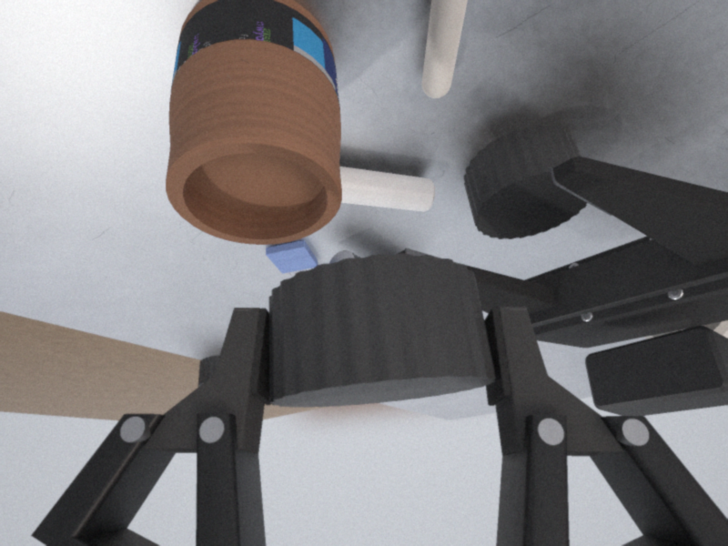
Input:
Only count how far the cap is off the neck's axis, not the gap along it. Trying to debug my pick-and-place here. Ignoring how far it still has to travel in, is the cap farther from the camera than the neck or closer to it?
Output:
Farther
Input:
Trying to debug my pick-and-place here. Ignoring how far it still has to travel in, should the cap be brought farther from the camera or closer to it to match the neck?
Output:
Closer
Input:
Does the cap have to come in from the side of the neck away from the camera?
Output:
Yes
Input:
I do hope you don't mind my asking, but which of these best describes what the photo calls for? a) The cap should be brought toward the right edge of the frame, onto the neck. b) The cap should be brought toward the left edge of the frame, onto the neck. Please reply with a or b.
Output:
b
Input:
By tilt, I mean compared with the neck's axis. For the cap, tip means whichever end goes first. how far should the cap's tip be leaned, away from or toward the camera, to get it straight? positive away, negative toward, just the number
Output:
+5°
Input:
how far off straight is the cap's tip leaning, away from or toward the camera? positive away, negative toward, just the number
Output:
-5°
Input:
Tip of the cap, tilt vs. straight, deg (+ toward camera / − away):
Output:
5°
